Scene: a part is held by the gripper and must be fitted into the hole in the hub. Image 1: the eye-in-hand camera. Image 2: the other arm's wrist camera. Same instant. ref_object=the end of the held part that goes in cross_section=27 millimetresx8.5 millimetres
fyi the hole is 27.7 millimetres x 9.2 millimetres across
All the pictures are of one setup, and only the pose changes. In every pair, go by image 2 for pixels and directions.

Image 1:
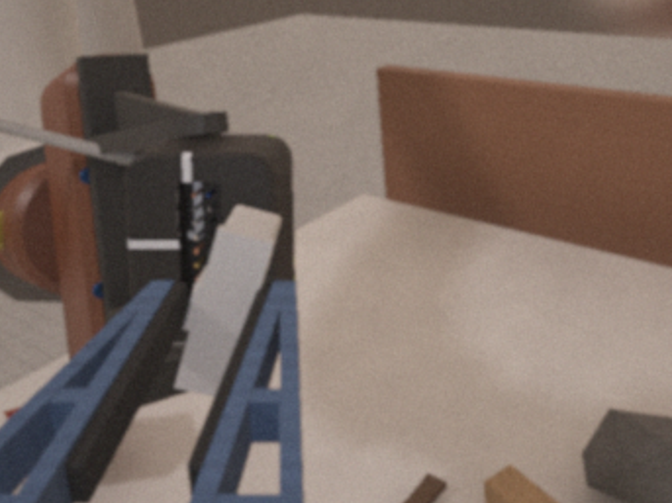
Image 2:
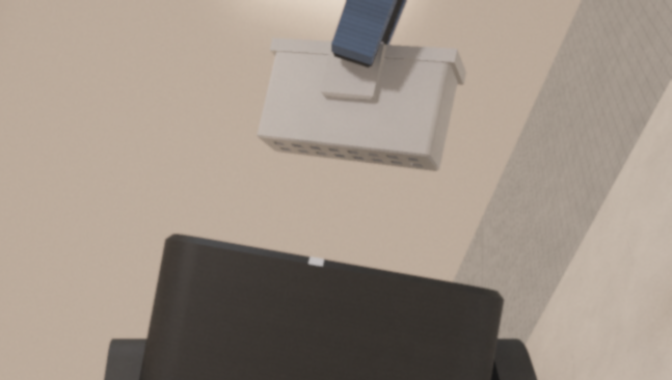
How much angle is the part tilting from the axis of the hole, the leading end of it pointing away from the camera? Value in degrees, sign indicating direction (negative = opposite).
-4
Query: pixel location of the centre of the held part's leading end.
(346, 154)
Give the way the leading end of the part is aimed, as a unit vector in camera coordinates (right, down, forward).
[-0.22, 0.97, -0.09]

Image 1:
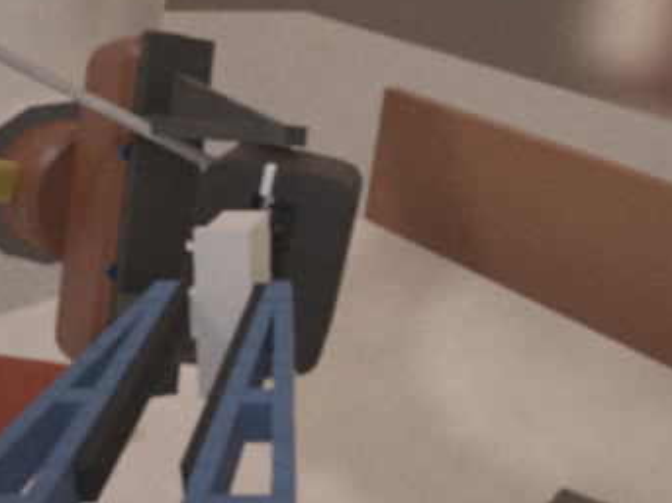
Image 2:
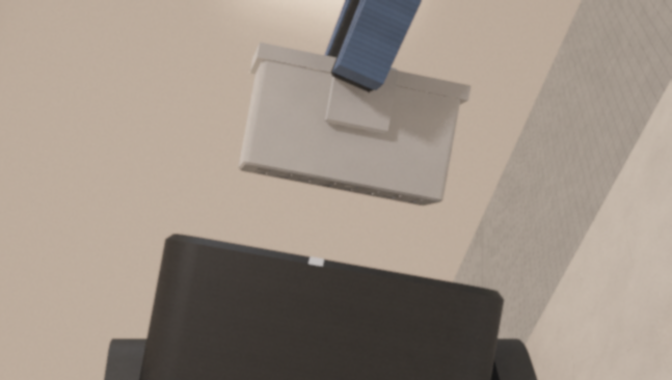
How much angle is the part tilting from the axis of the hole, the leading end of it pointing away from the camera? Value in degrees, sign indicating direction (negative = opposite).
0
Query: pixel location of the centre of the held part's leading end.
(338, 185)
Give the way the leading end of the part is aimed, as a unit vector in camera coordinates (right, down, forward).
[-0.18, 0.98, -0.03]

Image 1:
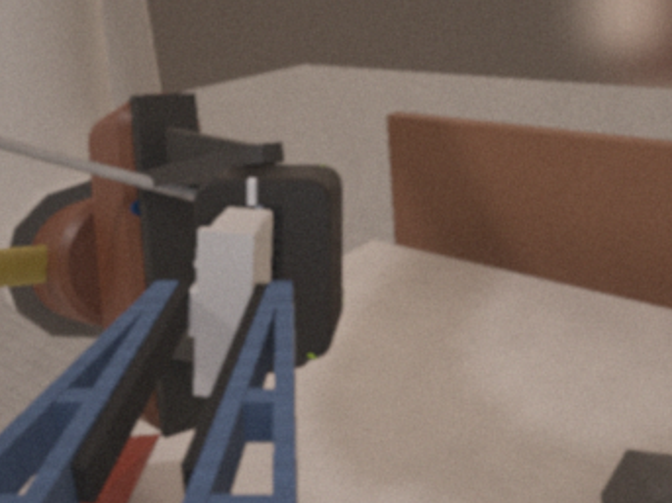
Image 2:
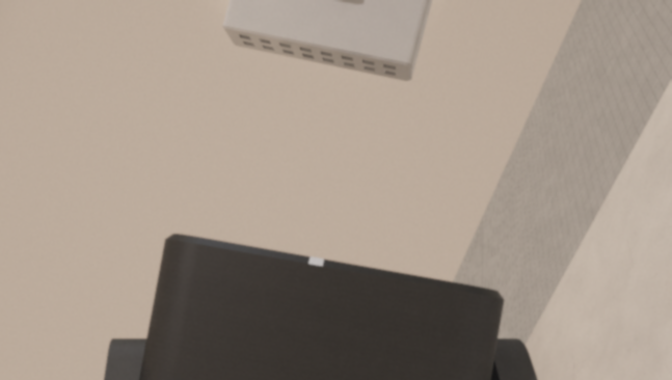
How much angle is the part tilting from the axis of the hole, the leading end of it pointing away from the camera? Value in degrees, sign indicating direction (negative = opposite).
0
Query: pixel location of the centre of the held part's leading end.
(317, 55)
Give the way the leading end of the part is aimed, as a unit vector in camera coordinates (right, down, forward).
[-0.26, 0.97, -0.01]

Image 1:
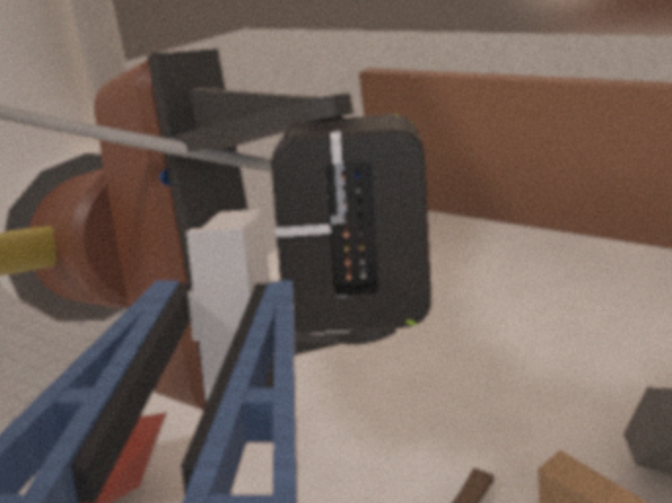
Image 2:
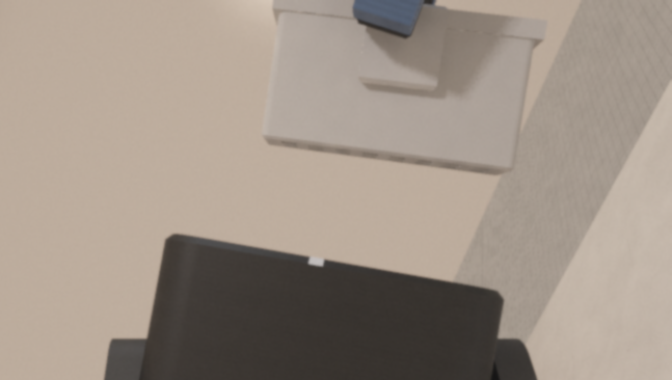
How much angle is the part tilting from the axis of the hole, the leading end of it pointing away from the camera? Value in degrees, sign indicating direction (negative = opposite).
4
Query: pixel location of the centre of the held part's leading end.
(383, 157)
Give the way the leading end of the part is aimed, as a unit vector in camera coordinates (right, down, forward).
[-0.14, 0.99, 0.04]

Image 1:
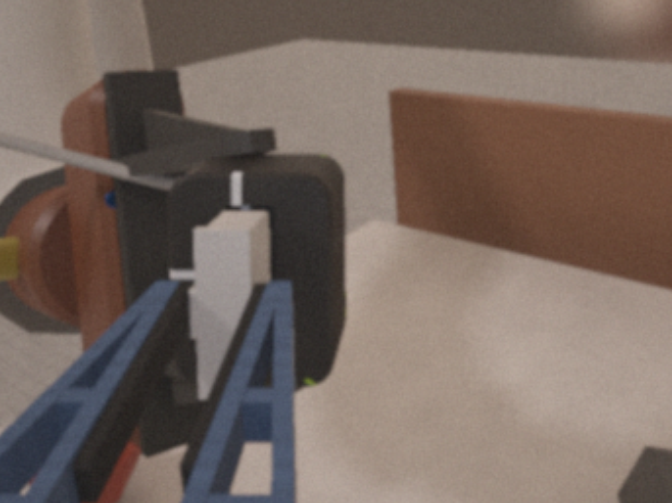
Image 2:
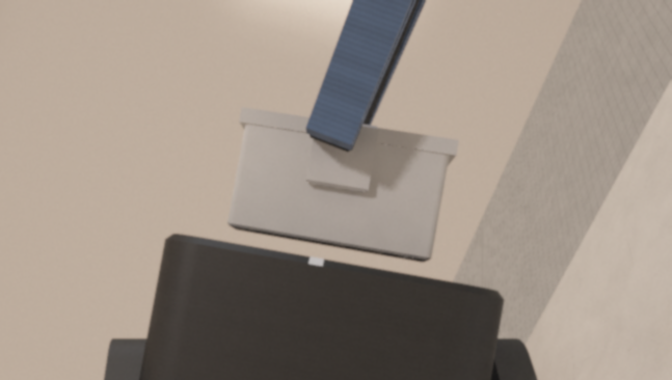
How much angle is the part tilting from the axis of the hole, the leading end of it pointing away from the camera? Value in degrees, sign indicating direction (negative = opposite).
0
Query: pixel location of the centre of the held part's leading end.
(327, 244)
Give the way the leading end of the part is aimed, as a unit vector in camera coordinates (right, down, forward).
[-0.18, 0.98, -0.03]

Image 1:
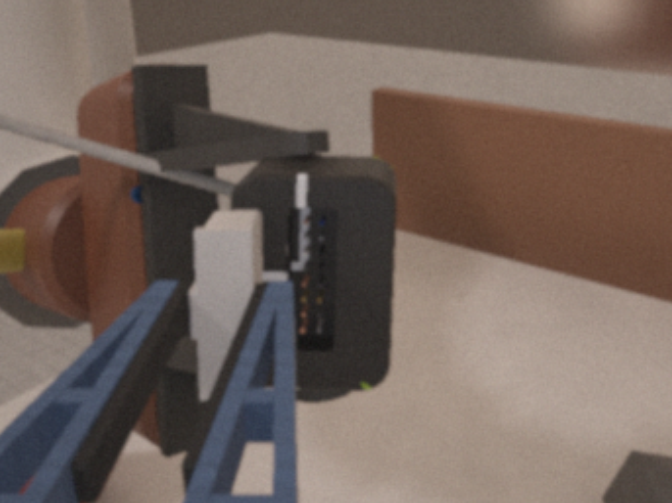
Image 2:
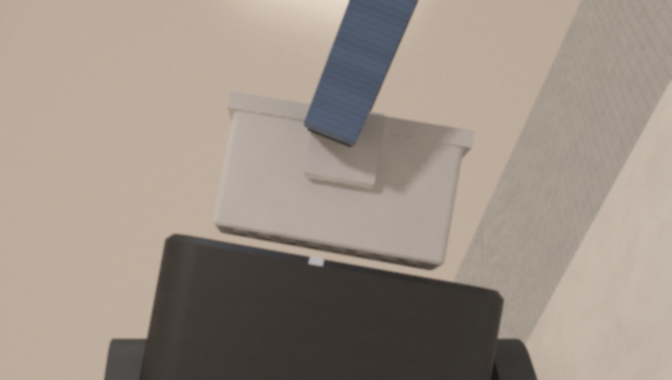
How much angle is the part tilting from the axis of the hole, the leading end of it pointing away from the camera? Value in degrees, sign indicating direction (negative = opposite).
-4
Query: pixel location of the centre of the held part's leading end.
(325, 248)
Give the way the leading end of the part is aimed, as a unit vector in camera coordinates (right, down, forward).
[-0.19, 0.98, -0.09]
